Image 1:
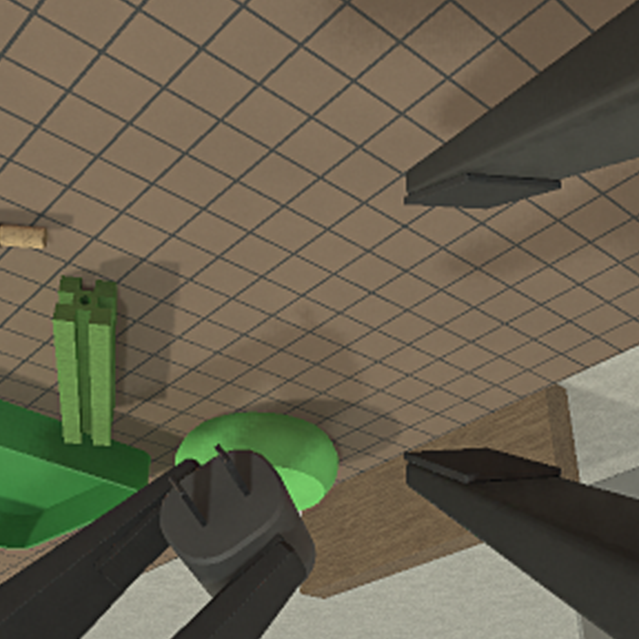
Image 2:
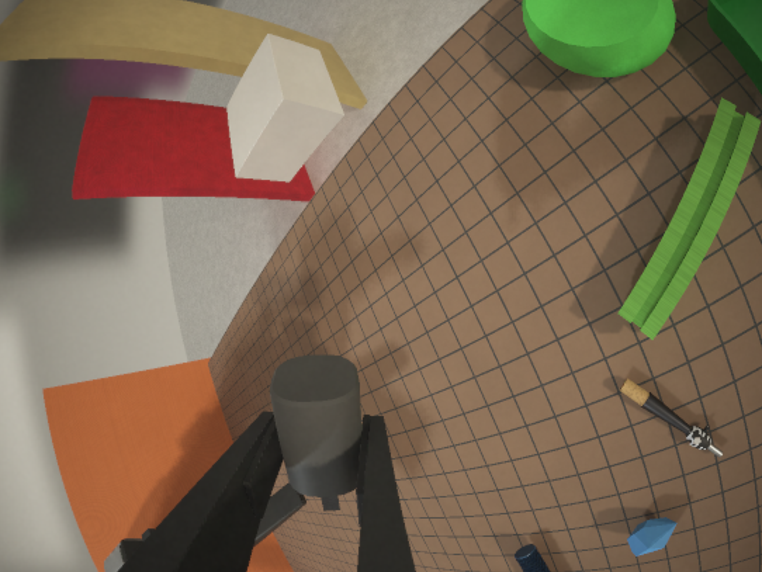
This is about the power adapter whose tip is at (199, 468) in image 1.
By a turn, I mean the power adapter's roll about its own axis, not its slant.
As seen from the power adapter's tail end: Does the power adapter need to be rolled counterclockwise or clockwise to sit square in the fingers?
clockwise

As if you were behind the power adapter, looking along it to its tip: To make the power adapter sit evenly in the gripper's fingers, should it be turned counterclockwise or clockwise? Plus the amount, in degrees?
clockwise, 9°

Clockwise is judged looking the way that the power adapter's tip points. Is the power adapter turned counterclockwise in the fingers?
yes

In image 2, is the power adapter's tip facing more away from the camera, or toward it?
away
